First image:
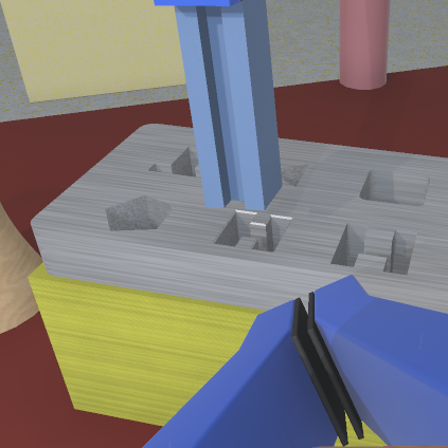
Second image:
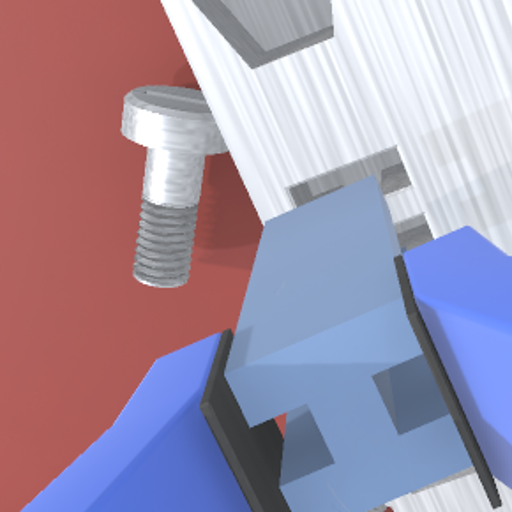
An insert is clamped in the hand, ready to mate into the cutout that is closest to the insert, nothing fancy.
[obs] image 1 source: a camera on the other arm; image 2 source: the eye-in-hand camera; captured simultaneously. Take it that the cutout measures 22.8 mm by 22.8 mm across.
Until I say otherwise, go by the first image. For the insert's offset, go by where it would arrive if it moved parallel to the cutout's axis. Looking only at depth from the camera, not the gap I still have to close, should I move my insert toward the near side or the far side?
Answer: Toward the far side.

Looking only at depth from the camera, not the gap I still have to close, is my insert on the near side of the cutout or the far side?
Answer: It's on the near side.

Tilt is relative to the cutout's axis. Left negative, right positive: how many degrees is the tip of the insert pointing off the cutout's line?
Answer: 2°

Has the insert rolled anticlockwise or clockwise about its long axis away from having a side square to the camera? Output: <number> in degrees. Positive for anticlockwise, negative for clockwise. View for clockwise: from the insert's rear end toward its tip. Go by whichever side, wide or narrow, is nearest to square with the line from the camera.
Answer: -22

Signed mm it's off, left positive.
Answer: 1.9 mm

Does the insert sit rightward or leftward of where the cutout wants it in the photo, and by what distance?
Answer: Leftward, 1.9 mm

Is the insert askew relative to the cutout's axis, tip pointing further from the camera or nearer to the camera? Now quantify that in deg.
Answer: 7° nearer

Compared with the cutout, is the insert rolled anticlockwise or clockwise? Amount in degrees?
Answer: 1° anticlockwise

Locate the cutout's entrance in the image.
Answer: (253, 230)

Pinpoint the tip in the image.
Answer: (245, 196)

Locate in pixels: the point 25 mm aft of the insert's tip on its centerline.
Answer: (237, 129)

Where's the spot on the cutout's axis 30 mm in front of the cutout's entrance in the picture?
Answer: (247, 159)

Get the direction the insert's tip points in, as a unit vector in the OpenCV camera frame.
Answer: [0.02, 0.87, 0.49]

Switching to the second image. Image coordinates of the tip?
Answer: (343, 250)

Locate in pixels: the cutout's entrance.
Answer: (364, 220)

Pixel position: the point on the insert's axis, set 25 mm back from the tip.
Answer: (345, 286)

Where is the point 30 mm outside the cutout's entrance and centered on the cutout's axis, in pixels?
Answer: (357, 274)

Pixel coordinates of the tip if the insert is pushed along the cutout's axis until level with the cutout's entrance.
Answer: (348, 222)

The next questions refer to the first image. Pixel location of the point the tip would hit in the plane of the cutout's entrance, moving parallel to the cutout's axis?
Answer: (248, 234)
